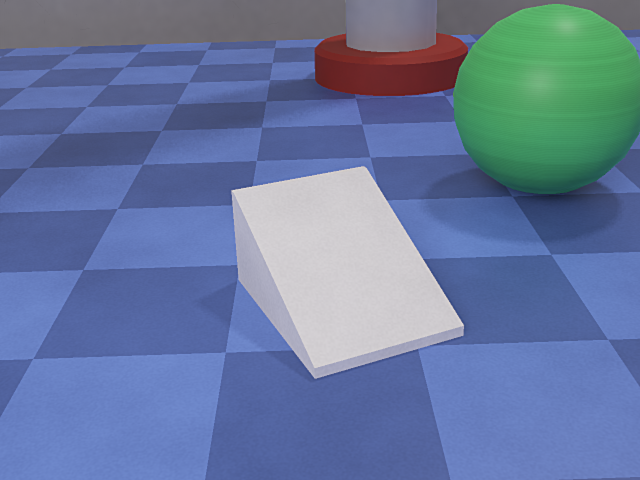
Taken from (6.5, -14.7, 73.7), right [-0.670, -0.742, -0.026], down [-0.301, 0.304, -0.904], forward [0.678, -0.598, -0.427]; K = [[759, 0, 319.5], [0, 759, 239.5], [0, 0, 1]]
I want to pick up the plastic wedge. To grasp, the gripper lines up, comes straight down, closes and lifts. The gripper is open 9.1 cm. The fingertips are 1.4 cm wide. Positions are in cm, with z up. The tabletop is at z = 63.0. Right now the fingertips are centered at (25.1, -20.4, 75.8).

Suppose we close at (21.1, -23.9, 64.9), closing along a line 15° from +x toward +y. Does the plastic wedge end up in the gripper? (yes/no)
no
